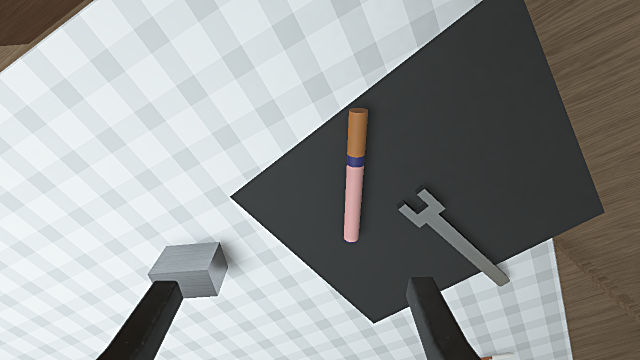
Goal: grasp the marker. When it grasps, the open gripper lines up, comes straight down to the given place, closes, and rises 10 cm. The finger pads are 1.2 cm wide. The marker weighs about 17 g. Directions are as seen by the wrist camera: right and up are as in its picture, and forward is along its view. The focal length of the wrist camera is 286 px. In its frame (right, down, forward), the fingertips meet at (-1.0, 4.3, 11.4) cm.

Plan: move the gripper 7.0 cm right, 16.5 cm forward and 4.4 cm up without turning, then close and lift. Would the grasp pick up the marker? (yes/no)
yes

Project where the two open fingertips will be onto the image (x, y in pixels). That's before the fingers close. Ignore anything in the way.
(335, 179) and (427, 178)

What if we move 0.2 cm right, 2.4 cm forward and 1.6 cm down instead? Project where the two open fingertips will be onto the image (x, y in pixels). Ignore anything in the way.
(208, 303) and (395, 300)

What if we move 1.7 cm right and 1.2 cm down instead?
(223, 319) and (449, 316)
